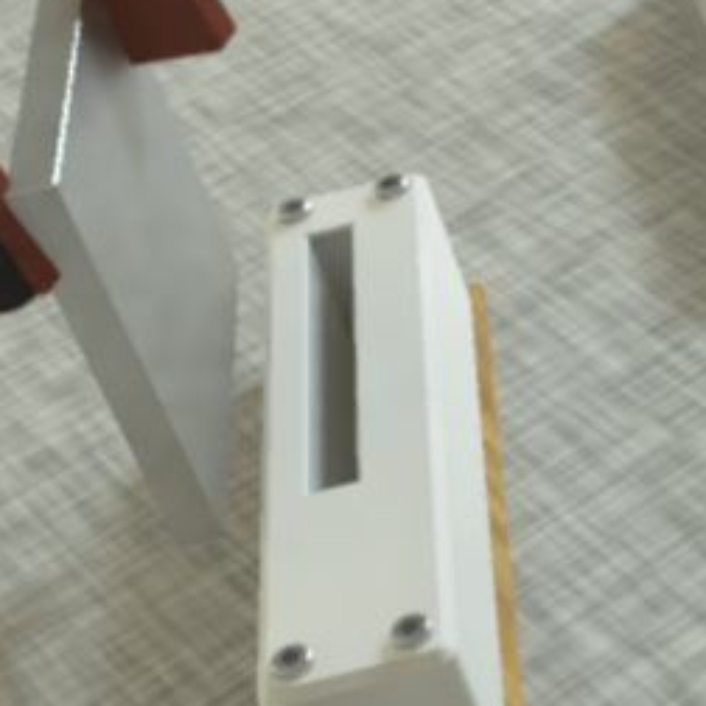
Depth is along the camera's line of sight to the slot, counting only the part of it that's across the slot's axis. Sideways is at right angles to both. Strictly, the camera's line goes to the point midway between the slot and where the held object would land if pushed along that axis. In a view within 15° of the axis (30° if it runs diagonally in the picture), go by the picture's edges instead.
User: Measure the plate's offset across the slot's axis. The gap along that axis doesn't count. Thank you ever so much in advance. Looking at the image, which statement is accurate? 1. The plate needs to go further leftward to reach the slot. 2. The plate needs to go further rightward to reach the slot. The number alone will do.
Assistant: 2
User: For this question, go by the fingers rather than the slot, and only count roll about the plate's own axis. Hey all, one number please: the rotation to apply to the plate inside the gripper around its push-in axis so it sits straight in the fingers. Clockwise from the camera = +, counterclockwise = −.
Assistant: 22.6°
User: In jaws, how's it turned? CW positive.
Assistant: -22.6°
